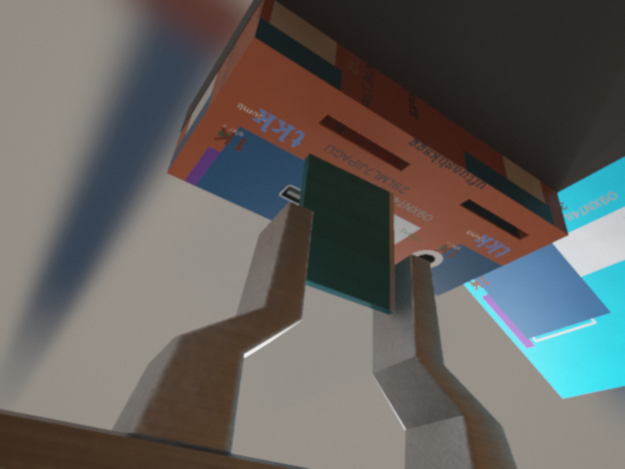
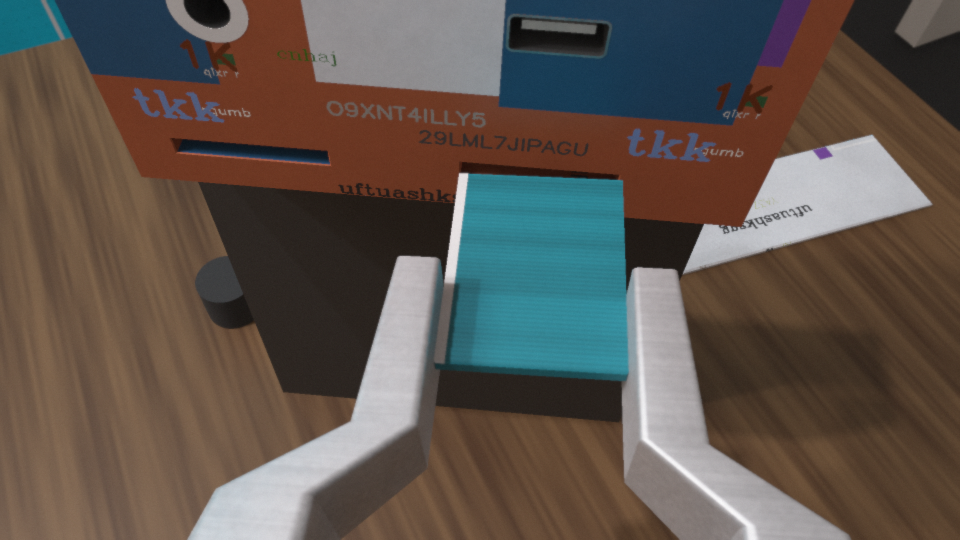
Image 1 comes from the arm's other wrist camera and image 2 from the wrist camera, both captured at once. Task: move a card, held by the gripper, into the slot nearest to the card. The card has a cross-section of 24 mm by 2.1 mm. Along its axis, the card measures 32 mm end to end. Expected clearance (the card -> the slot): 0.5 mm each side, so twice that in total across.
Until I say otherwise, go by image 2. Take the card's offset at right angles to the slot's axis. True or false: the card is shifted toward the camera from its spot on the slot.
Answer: True

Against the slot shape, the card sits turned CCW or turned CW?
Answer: CCW

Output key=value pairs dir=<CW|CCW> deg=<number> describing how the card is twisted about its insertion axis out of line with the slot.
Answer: dir=CCW deg=3

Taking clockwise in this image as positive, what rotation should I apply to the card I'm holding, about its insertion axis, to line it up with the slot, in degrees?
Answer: +3°
